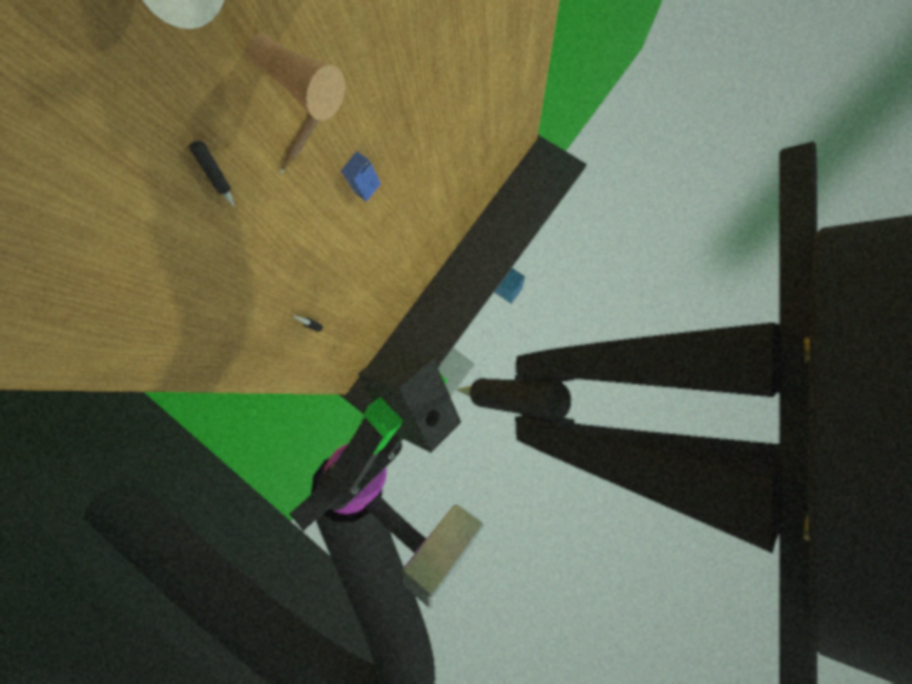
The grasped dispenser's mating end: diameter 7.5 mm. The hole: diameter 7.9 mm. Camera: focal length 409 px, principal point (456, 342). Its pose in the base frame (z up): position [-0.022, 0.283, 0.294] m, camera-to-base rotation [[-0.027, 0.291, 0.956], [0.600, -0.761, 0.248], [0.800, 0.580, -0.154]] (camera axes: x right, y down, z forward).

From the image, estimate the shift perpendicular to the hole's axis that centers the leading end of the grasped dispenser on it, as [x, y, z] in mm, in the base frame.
[-3.1, -16.6, 0.4]
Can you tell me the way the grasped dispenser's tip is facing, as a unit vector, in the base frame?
[0.88, -0.09, -0.47]
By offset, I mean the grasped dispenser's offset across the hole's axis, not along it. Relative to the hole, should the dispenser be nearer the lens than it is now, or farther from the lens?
Nearer
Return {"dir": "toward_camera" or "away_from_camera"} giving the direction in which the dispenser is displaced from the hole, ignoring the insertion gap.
{"dir": "away_from_camera"}
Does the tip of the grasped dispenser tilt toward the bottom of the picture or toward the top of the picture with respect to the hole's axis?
down
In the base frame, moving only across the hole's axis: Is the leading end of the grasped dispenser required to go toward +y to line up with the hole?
no
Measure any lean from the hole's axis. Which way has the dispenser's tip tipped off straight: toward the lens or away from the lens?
Away from the lens, by 20°.
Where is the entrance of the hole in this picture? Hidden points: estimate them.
(432, 418)
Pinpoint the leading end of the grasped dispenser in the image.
(458, 389)
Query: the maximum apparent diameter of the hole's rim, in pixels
19 px
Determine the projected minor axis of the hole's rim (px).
13 px
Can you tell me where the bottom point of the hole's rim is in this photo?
(429, 427)
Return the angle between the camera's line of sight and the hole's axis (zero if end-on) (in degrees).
44°
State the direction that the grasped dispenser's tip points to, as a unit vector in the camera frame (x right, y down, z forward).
[-0.46, 0.05, 0.89]
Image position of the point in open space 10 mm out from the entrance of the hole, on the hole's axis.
(448, 424)
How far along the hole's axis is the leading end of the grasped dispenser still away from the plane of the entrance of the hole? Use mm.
2.4 mm
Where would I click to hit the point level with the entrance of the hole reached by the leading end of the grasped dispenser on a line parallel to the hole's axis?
(454, 388)
